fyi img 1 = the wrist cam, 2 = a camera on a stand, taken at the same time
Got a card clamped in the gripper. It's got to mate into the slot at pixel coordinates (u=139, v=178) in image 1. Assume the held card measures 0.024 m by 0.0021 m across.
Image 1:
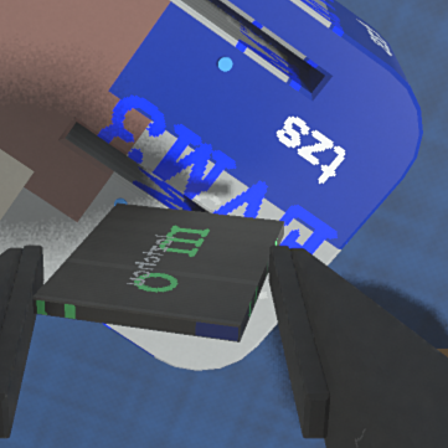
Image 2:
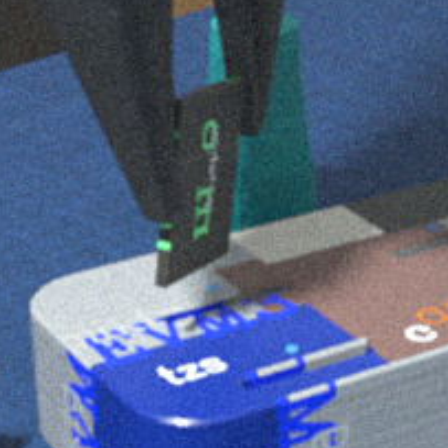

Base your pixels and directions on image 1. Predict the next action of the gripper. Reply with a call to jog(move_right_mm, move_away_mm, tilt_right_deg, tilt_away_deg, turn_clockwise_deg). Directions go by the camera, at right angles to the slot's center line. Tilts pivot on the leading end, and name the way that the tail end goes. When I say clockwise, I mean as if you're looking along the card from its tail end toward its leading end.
jog(-9.7, 0.3, 10, 0, 34)

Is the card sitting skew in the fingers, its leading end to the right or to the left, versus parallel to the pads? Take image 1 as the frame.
Right
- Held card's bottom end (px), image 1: (199, 218)
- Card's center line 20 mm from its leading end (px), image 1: (161, 276)
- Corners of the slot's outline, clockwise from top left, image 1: (75, 122), (214, 217), (201, 232), (63, 139)
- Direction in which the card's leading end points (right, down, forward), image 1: [0.27, -0.32, 0.91]
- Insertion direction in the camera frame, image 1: [0.10, -0.37, 0.93]
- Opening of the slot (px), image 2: (227, 299)
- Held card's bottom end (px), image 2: (192, 269)
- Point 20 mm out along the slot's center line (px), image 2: (225, 197)
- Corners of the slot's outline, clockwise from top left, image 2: (160, 313), (282, 279), (292, 286), (168, 321)
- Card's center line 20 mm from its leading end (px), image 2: (202, 157)
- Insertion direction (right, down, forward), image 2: [0.00, 0.89, 0.45]
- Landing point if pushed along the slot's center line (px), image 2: (194, 321)
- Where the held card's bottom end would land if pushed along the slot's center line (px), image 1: (203, 191)

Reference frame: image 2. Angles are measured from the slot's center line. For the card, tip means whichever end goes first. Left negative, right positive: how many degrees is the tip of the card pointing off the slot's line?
-6°

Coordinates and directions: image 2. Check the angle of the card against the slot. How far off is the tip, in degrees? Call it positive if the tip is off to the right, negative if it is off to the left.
-6°
